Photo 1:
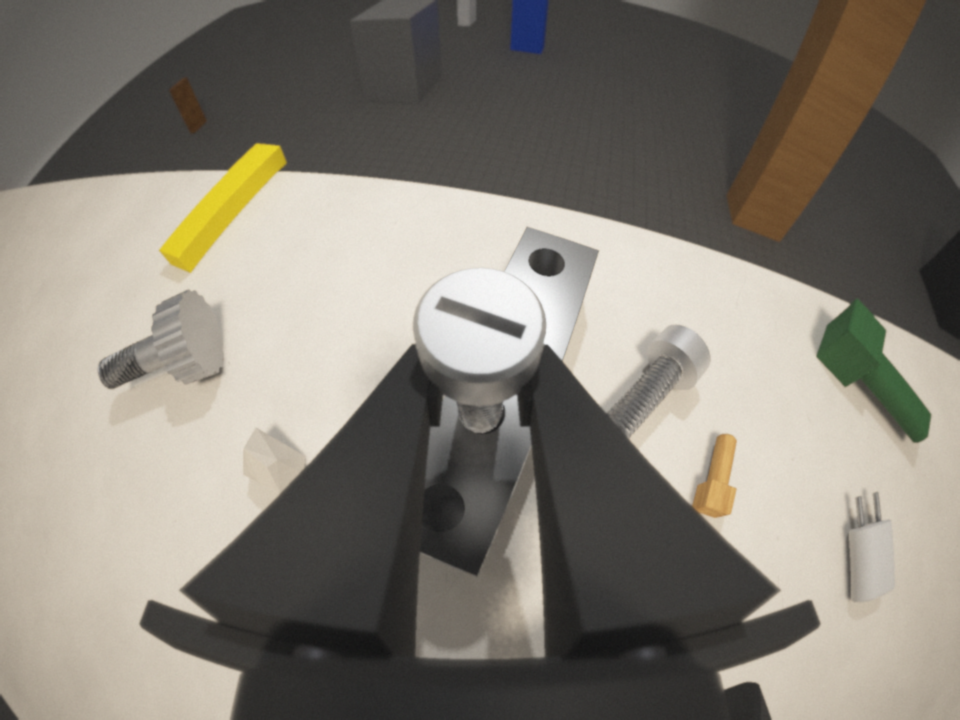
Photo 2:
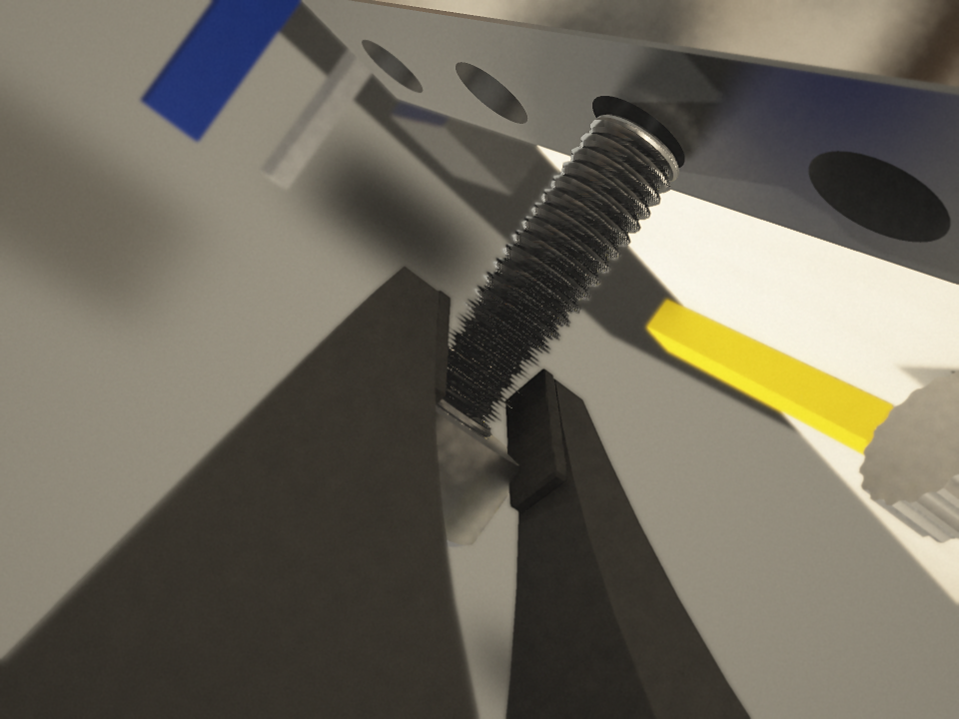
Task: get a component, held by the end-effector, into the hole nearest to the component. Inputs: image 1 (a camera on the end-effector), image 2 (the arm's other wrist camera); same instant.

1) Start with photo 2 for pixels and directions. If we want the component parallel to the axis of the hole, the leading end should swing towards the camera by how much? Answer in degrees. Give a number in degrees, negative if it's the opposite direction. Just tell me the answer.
0
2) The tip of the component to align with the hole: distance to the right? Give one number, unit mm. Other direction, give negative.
-1.2
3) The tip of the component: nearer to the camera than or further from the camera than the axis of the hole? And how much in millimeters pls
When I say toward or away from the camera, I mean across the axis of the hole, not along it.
Nearer, 0.3 mm
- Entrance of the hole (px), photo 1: (482, 412)
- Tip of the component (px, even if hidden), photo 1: (479, 412)
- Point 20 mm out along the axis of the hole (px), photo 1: (483, 392)
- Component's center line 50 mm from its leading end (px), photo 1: (479, 348)
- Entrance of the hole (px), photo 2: (637, 133)
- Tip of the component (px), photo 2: (638, 146)
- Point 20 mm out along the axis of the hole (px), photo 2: (561, 238)
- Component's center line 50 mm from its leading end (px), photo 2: (447, 410)
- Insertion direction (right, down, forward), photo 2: [0.59, -0.81, 0.00]
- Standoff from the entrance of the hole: 1.6 mm
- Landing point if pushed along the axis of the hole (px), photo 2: (644, 137)
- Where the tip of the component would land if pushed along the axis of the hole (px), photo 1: (479, 413)
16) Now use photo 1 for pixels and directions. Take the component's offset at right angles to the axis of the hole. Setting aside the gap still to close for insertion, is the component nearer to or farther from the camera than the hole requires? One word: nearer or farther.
nearer
